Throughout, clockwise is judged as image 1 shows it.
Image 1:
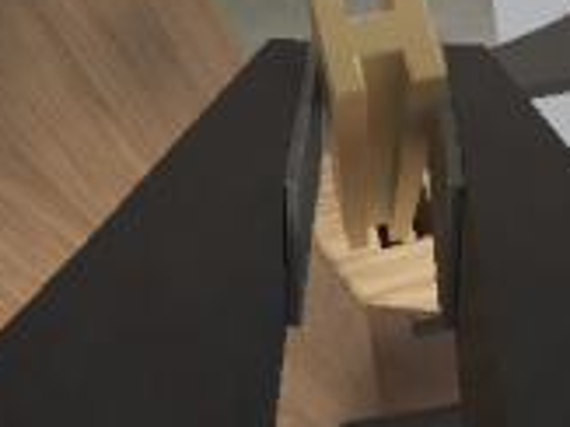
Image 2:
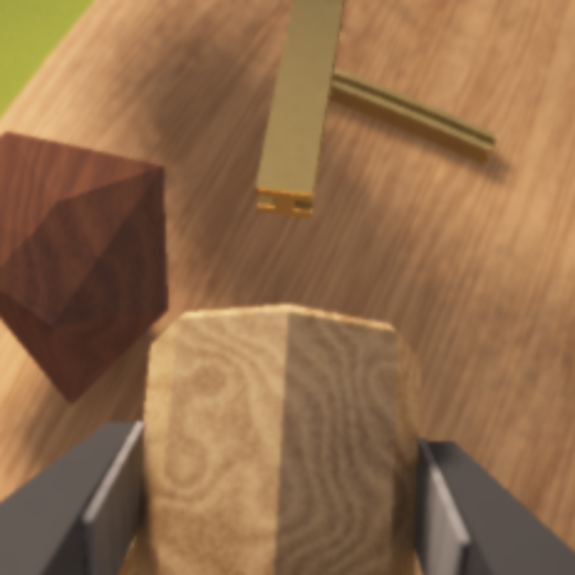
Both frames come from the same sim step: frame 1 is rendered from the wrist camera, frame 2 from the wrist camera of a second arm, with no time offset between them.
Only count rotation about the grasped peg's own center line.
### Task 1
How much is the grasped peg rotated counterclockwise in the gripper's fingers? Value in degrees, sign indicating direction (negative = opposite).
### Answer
+15
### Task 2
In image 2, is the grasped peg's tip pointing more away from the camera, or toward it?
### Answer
toward
